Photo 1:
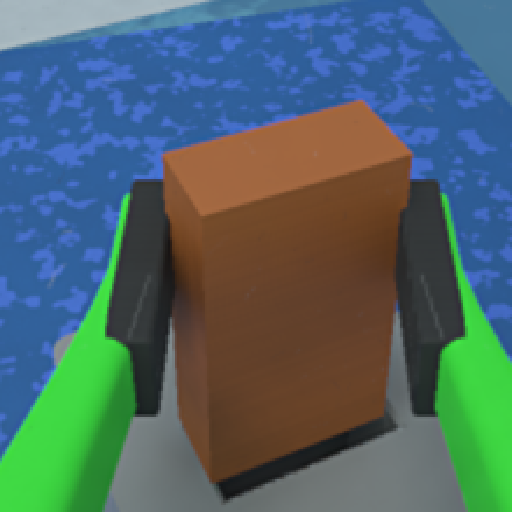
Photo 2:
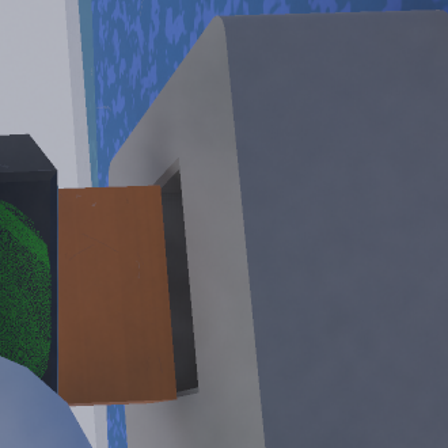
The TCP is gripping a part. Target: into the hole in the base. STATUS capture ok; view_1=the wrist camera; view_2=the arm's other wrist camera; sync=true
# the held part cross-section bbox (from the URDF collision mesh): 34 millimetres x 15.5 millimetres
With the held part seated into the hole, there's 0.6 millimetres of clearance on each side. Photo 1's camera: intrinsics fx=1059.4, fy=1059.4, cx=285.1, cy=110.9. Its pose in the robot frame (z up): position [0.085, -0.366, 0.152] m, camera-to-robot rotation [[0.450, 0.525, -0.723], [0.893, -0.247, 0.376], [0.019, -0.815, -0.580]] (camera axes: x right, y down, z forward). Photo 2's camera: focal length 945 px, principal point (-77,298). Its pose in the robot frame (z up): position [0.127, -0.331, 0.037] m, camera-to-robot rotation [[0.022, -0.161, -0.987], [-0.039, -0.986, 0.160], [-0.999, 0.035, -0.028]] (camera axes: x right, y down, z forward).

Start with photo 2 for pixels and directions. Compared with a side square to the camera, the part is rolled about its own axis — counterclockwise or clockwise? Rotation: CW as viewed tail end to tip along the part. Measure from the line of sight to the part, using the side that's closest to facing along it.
counterclockwise
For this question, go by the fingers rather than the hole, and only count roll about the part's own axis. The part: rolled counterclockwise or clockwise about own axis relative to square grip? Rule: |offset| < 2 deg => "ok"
counterclockwise
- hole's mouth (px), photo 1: (294,425)
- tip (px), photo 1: (281,416)
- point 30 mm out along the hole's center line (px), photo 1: (298,309)
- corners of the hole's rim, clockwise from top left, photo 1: (187,426), (354,361), (399,424), (225,497)
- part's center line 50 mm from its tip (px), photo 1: (286,206)
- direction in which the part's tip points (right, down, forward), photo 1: [-0.02, 0.81, 0.58]
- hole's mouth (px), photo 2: (171,283)
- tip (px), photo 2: (155,297)
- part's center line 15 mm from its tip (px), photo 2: (64,301)
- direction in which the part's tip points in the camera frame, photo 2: [1.00, -0.04, 0.03]
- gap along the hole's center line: 3 mm
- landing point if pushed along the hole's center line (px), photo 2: (171,297)
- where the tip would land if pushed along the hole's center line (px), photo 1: (280,425)
